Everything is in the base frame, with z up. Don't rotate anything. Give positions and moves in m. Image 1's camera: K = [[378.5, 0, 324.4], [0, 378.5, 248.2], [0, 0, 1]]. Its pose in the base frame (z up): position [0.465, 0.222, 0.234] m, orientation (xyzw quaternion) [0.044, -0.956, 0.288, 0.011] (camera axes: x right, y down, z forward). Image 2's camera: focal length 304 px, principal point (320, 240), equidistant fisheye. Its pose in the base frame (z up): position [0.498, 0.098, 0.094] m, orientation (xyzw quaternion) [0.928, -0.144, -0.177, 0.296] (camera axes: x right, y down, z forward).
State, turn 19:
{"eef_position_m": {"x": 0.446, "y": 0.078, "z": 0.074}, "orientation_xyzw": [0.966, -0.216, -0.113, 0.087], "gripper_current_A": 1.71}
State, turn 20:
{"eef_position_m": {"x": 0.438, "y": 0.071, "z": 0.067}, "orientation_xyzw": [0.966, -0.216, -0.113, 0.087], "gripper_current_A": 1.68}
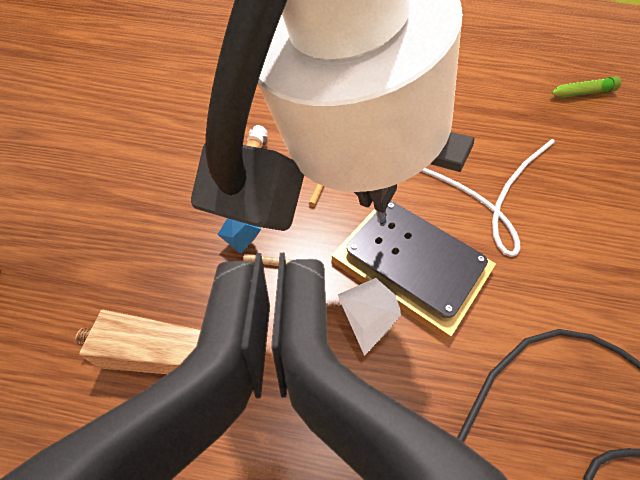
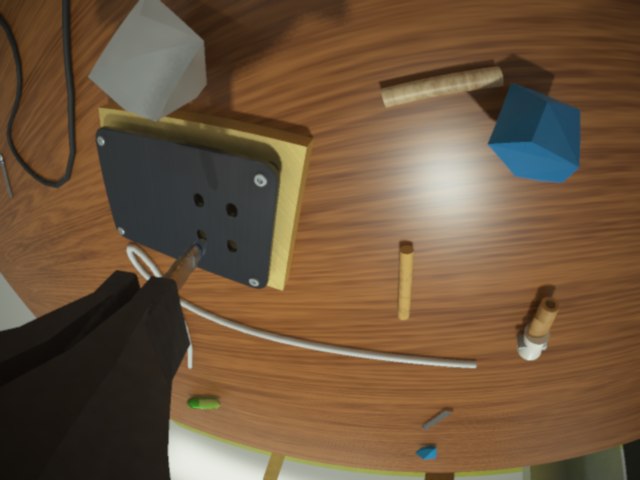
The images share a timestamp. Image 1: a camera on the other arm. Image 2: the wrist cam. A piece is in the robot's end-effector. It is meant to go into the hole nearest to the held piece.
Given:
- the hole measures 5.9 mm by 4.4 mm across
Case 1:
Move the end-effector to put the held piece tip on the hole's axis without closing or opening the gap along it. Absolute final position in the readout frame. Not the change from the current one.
{"x": 0.438, "y": 0.071, "z": 0.067}

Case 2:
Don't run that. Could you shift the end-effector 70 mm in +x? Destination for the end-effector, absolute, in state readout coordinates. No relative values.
{"x": 0.508, "y": 0.071, "z": 0.067}
